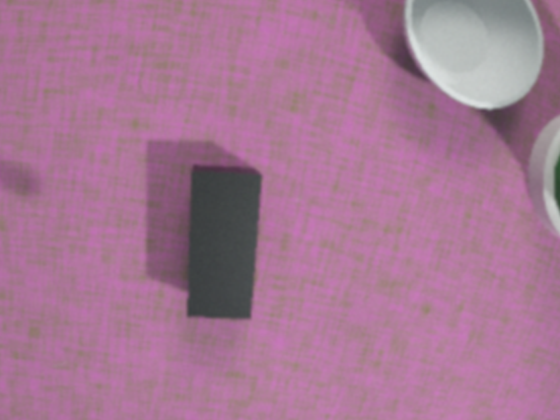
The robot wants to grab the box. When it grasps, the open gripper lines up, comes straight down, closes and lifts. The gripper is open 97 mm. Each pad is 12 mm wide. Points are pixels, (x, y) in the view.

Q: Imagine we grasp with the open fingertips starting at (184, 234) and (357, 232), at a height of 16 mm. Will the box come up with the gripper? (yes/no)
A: yes
